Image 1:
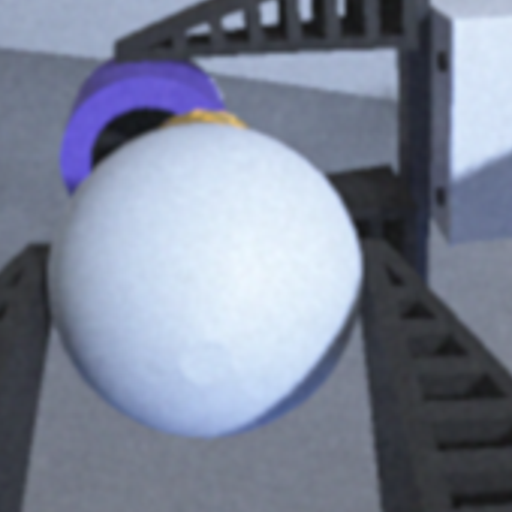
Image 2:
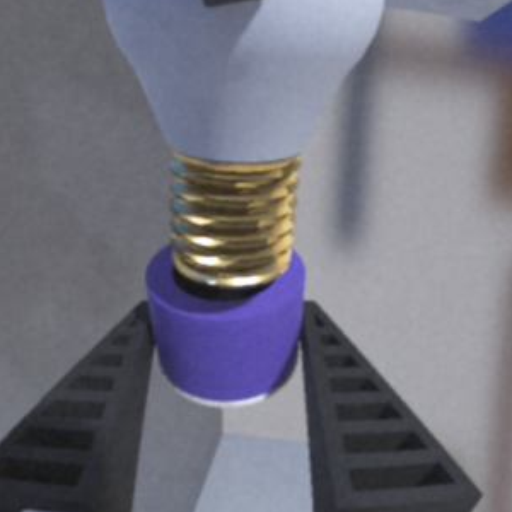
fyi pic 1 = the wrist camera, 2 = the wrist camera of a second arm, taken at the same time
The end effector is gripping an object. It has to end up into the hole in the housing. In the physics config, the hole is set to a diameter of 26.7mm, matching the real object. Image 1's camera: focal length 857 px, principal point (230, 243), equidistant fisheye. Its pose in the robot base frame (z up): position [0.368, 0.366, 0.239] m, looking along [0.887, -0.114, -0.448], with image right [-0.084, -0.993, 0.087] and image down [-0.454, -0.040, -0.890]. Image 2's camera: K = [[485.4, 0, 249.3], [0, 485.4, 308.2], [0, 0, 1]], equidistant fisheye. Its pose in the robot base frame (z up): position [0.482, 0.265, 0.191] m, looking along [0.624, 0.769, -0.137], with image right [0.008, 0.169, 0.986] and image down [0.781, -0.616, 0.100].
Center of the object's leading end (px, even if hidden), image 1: (203, 164)
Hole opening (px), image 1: (147, 161)
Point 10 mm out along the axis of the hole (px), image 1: (147, 178)
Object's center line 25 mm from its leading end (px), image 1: (204, 207)
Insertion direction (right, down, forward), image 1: [-0.08, -0.45, 0.89]
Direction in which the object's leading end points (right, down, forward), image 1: [-0.03, -0.40, 0.91]
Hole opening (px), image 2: (225, 268)
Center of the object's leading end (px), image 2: (231, 257)
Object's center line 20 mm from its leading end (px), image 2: (234, 169)
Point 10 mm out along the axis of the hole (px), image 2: (223, 233)
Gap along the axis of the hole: 11 mm
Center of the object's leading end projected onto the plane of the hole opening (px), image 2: (232, 299)
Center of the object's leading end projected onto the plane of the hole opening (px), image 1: (201, 146)

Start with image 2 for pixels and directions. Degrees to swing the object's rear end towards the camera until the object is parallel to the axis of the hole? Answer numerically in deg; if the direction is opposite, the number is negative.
2.6

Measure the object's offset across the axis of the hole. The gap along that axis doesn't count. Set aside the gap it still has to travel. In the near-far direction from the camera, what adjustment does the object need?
Move it farther from the camera.

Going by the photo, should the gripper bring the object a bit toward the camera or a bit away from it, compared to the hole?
A bit away from the camera, 12 mm.

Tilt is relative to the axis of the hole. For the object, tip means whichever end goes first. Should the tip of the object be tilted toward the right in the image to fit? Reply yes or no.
yes

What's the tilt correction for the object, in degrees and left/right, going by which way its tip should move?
3.3° right

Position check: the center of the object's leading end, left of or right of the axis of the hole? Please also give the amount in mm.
1 mm right

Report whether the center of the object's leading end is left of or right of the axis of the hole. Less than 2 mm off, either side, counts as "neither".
neither

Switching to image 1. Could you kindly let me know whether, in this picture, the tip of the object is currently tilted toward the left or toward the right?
The tip is tilted toward the right.

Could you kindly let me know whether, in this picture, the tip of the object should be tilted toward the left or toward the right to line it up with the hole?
The tip should be tilted toward the left.
